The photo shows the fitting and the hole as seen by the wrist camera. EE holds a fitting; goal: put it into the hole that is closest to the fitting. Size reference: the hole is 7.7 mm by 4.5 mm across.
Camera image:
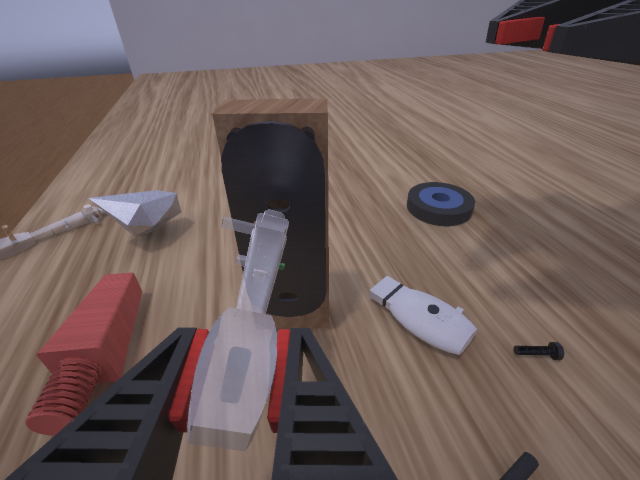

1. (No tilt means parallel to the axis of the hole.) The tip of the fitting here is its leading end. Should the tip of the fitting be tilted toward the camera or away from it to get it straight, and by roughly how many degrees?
Toward the camera, 6°
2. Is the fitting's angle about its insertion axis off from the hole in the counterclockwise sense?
No.
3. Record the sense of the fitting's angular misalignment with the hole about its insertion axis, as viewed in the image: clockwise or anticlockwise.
clockwise
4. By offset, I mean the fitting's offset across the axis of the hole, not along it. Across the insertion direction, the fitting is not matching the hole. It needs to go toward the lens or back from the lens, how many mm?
Back from the lens, 2 mm.
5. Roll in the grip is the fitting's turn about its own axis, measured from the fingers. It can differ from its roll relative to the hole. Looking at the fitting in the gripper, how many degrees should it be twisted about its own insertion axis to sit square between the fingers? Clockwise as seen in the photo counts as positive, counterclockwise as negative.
-16°
